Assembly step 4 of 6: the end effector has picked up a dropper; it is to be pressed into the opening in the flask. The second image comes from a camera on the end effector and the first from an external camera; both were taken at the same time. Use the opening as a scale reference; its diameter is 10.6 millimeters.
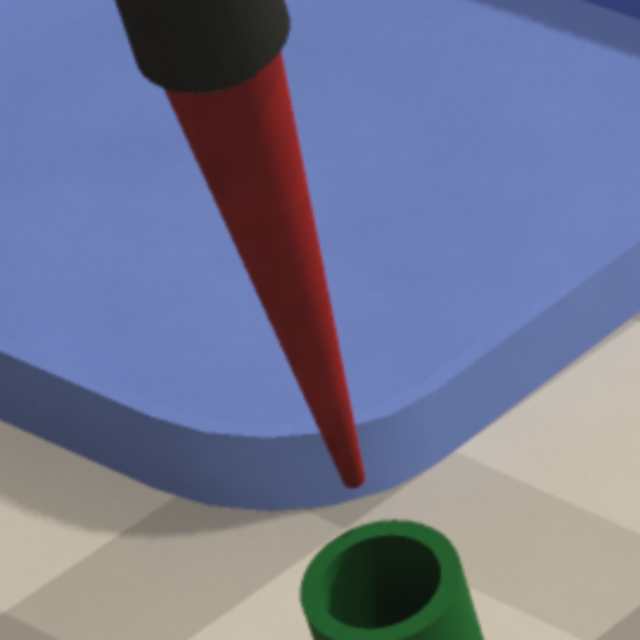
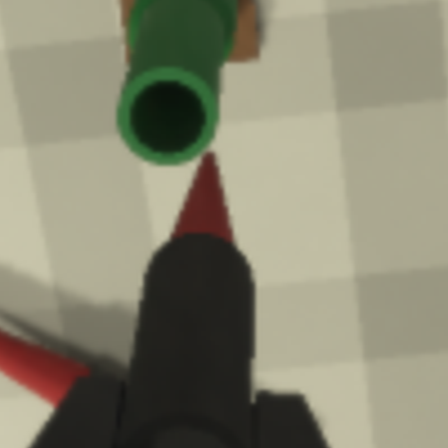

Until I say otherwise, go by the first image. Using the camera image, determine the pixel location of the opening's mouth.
(380, 581)
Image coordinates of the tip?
(354, 480)
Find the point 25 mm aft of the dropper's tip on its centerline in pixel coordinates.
(288, 274)
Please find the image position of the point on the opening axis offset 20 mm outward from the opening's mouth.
(328, 422)
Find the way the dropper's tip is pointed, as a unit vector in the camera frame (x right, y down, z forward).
[0.21, 0.66, 0.72]
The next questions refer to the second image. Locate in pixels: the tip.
(209, 157)
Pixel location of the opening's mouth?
(167, 117)
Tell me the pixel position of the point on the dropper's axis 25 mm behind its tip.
(204, 213)
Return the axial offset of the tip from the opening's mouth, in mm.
5.4 mm
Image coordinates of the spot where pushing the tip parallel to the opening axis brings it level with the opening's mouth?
(210, 146)
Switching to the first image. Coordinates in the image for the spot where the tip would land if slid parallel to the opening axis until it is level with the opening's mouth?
(367, 522)
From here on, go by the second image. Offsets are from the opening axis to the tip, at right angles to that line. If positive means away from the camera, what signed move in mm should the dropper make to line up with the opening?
-3.4 mm
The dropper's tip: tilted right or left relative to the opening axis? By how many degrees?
0.0 deg
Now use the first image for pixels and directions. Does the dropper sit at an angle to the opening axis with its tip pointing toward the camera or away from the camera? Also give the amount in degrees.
0.0 deg
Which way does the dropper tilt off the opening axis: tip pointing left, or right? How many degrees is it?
0.0 deg
